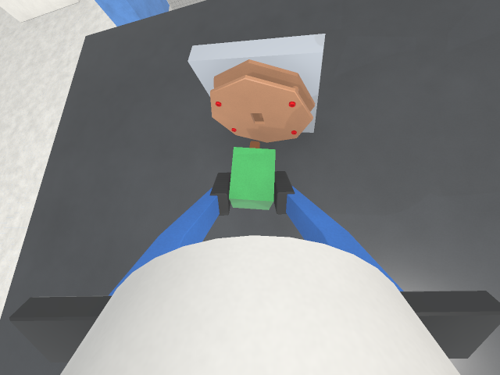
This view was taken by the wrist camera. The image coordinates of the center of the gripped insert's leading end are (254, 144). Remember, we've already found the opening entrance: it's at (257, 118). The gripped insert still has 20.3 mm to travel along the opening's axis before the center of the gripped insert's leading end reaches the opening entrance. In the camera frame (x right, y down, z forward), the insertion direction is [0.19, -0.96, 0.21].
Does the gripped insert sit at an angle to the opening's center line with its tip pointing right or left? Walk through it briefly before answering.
Tip at (254, 144)
30 mm back along its center line: (252, 187)
If it were straight, that would be at (246, 187)
The difference has a component of 5.4 px right
At about 1.56 px/mm, that's 5.4 / 1.56 = 3.5 mm
Its tail end leans asin(3.5 / 30) = 7° that way, so its tip points left
Answer: Left

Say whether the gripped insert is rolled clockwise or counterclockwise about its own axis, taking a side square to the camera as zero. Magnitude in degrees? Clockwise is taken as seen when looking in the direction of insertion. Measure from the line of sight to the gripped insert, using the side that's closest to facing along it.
0°

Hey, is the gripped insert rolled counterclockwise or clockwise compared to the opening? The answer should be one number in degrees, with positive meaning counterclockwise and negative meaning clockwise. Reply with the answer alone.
-14

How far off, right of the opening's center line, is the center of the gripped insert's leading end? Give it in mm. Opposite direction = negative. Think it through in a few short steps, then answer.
Tip at (254, 144), opening at (257, 118)
Gap along the axis ≈ 20.3 mm
Pushed straight in, it lands at (260, 118)
Its miss has a component of 2.1 px right
Scale that way ≈ 1.42 px/mm
Offset = 2.1 / 1.42 = 1.5 mm
Answer: +1.5
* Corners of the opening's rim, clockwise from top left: (250, 113), (261, 113), (265, 124), (254, 123)
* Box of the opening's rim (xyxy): [250, 113, 265, 124]
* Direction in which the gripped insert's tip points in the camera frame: [0.07, -0.96, 0.26]
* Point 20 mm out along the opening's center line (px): (252, 144)
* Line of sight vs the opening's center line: 58°
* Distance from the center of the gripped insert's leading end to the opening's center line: 2.2 mm
